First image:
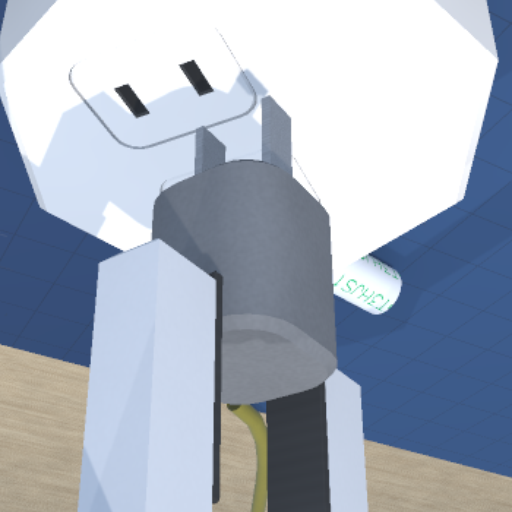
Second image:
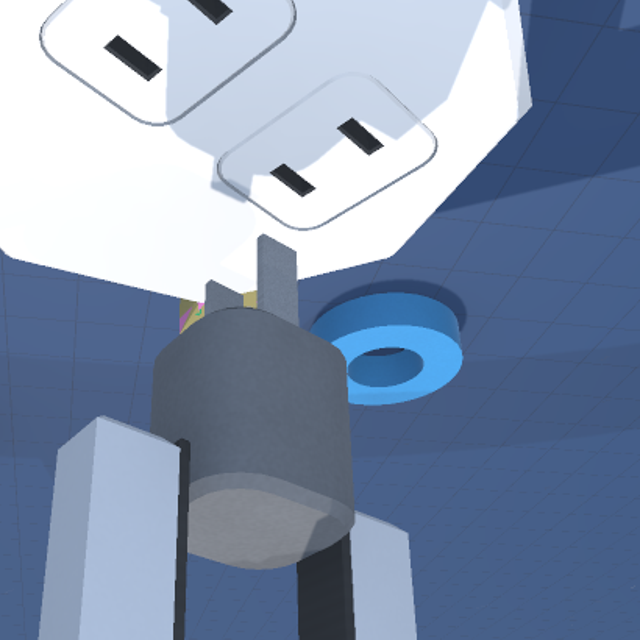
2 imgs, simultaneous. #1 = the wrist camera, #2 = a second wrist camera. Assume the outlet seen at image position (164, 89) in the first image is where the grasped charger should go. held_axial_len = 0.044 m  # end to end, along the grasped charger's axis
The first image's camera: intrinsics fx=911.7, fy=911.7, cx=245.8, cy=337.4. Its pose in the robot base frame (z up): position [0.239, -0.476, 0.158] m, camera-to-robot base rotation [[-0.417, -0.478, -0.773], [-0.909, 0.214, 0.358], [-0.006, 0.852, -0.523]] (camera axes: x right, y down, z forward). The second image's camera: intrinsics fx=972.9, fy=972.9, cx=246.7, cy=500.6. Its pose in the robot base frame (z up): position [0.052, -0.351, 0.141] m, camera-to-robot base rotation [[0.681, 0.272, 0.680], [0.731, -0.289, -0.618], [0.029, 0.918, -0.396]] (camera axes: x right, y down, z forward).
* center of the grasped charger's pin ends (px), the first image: [242, 121]
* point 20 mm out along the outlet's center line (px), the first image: [157, 178]
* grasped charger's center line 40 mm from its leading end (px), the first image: [242, 342]
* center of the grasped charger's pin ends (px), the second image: [249, 266]
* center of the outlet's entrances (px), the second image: [326, 159]
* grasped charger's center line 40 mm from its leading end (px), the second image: [250, 503]
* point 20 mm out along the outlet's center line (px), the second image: [334, 271]
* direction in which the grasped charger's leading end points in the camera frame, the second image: [0.00, -0.89, 0.46]
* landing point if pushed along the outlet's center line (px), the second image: [247, 201]
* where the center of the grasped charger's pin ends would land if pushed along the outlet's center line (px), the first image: [243, 69]
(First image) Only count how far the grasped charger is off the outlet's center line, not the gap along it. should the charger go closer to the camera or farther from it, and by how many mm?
farther from the camera, 5.7 mm
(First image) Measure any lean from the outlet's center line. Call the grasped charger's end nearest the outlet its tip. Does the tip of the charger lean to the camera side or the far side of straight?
It leans to the camera side, by 4.2°.
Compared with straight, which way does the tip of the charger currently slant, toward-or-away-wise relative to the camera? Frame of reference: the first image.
Toward the camera
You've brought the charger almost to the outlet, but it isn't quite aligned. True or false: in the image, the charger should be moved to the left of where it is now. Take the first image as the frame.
True
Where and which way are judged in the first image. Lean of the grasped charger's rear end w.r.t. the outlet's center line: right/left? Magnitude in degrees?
right, 0.6 deg
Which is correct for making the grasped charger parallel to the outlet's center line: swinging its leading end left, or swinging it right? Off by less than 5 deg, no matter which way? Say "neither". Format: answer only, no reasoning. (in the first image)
neither
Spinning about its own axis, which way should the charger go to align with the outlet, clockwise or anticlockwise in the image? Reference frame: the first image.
It should go clockwise.
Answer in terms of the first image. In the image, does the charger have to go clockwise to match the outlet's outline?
Yes.
